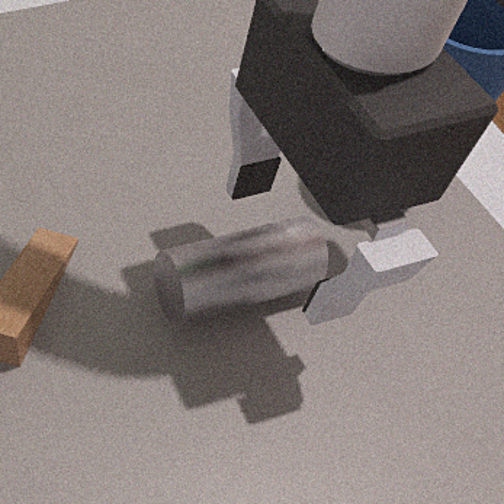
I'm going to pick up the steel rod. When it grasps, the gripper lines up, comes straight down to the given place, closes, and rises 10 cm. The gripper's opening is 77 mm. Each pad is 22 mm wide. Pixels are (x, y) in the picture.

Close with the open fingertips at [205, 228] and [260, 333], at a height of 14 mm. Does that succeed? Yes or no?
Yes
